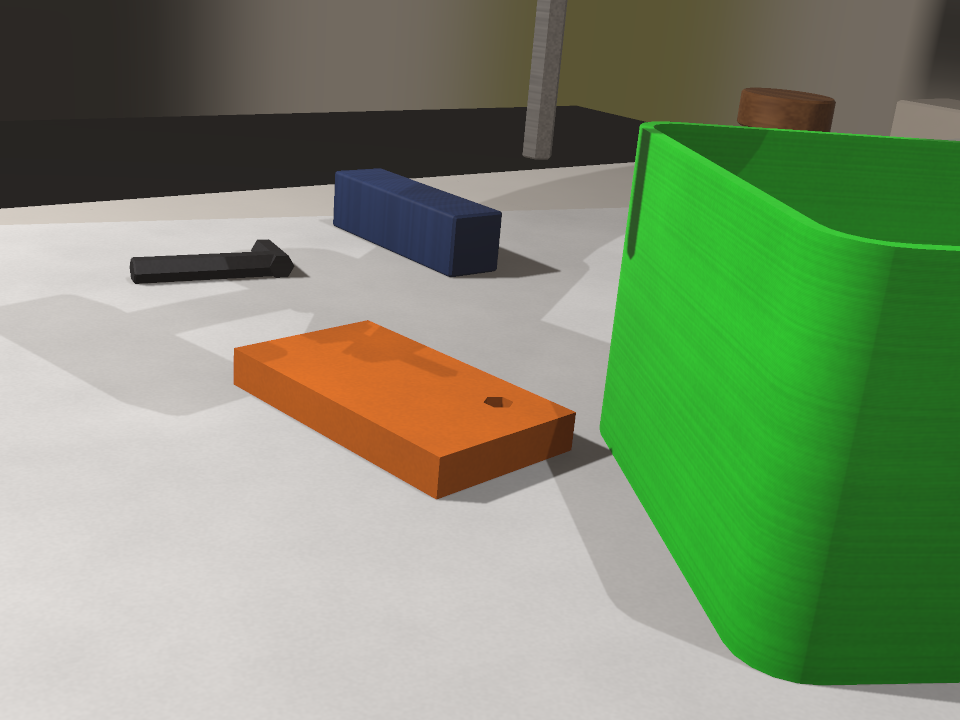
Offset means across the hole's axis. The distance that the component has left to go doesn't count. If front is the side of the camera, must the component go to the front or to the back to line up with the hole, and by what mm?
To the front, 2.7 mm.
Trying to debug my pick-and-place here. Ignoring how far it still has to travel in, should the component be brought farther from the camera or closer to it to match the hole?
Closer
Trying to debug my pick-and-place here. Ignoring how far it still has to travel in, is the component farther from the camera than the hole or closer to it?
Farther
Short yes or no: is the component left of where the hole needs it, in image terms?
No
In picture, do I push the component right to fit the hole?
No
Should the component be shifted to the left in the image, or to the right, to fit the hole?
It should be shifted to the left.
